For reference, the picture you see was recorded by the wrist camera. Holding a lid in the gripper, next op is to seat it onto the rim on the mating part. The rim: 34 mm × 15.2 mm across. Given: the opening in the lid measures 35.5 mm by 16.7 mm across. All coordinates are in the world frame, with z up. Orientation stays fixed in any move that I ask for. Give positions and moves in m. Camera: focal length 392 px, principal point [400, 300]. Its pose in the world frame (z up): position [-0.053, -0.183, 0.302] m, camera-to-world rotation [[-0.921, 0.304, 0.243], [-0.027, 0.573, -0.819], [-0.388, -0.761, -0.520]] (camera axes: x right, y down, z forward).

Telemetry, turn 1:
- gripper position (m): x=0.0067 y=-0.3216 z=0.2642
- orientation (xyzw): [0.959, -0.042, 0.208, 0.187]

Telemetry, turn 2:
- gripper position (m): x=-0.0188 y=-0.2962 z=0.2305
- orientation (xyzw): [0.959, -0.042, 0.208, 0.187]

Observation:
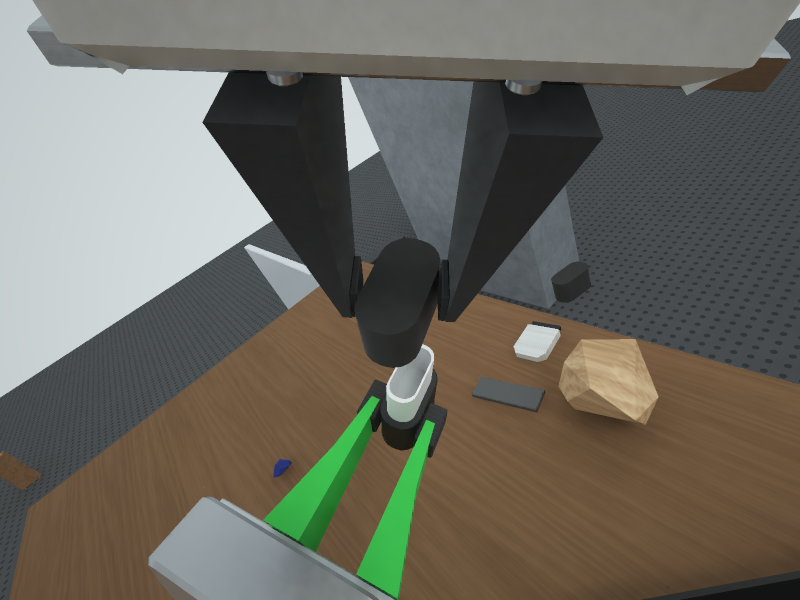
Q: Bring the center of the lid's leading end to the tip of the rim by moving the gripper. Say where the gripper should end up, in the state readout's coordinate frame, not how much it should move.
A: x=-0.0049 y=-0.3143 z=0.1871
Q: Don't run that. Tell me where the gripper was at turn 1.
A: x=0.0067 y=-0.3216 z=0.2642
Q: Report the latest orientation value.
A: [0.959, -0.042, 0.208, 0.187]
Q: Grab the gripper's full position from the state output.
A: x=-0.0188 y=-0.2962 z=0.2305
